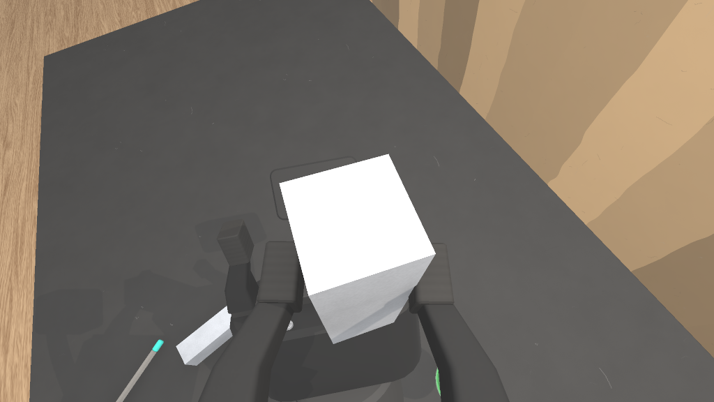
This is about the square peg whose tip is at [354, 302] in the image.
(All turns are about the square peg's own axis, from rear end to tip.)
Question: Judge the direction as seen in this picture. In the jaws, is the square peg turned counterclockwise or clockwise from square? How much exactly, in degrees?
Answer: 19° counterclockwise

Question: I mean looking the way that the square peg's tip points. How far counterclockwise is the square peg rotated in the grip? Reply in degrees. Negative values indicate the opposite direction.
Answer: +19

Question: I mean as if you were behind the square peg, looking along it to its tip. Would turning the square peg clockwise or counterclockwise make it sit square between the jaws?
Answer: Clockwise
